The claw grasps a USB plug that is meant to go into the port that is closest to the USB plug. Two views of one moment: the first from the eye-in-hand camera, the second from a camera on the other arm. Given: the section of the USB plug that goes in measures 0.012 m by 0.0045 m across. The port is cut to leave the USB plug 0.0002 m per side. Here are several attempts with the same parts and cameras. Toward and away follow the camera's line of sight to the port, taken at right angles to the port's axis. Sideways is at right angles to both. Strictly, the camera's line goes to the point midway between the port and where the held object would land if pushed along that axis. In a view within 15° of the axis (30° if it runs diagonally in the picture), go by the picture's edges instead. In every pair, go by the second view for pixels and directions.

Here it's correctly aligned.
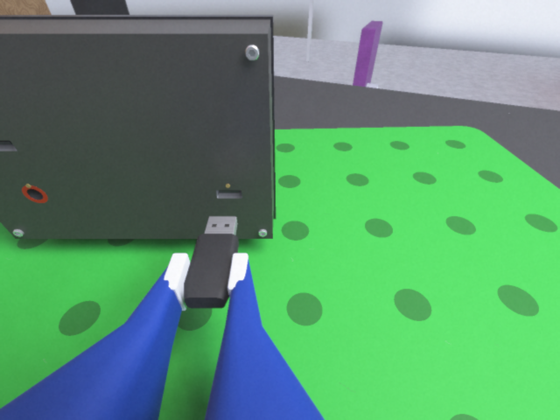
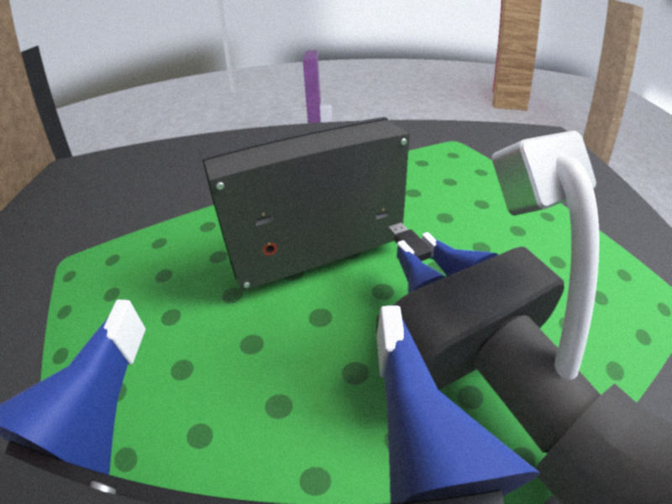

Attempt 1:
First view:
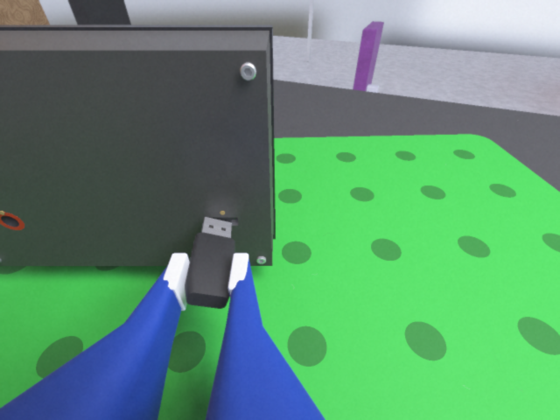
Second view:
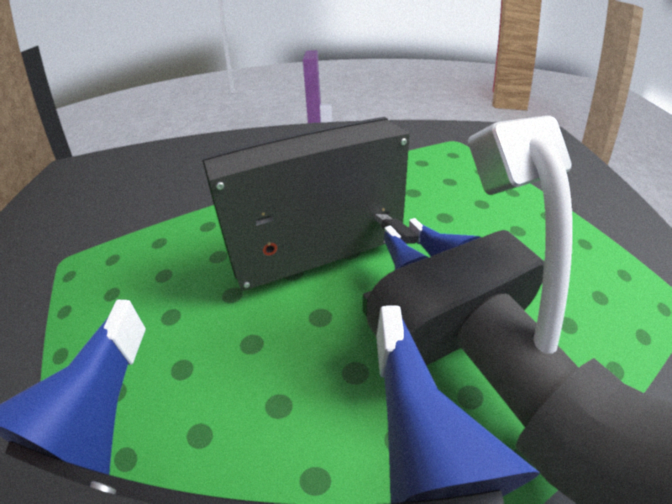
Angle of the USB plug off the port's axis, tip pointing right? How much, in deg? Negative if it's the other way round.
-7
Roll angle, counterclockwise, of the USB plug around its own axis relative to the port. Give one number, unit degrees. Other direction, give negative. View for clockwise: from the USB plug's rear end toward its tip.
-22
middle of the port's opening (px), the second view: [383, 214]
